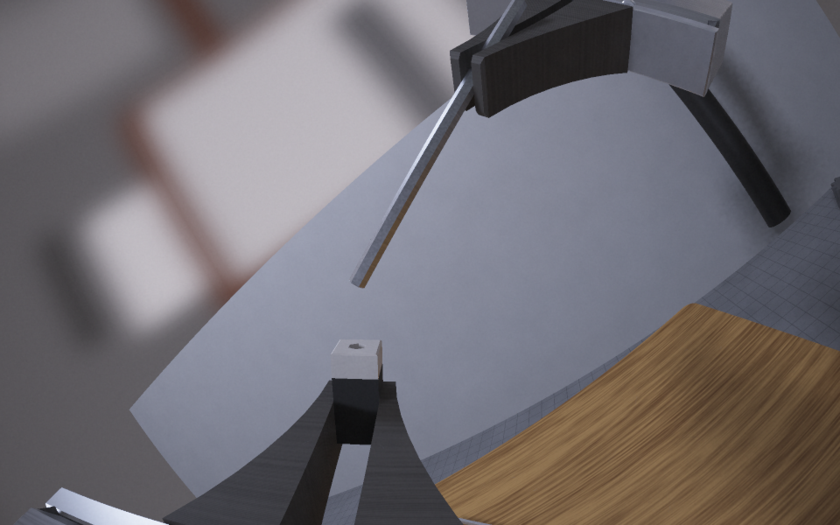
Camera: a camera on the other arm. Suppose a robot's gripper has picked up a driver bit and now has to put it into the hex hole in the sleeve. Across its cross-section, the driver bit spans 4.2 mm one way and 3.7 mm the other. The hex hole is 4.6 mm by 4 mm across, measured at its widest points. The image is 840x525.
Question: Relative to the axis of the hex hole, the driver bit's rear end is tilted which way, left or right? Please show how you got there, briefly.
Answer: Tip at (356, 284)
50 mm back along its center line: (459, 102)
If it were straight, that would be at (356, 76)
The difference has a component of 102.1 px right
At about 4.18 px/mm, that's 102.1 / 4.18 = 24.4 mm
Its rear end leans asin(24.4 / 50) = 29° that way, so its tip points left
=> right
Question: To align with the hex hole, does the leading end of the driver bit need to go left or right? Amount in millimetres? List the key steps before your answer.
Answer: Tip at (356, 284), hex hole at (357, 346)
Gap along the axis ≈ 14.6 mm
Pushed straight in, it lands at (358, 343)
Its miss has a component of 0.9 px right
Scale that way ≈ 4.14 px/mm
Offset = 0.9 / 4.14 = 0.2 mm
=> 0.2 mm left
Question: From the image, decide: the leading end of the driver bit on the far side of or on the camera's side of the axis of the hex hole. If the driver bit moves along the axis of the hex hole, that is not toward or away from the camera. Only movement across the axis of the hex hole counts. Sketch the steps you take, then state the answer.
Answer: Tip at (356, 284), hex hole at (357, 346)
Gap along the axis ≈ 14.6 mm
Pushed straight in, it lands at (358, 343)
Its miss has a component of 2.7 px away from the camera
Scale that way ≈ 1.27 px/mm
Offset = 2.7 / 1.27 = 2.1 mm
=> far side
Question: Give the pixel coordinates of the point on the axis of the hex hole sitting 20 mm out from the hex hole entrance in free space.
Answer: (354, 262)
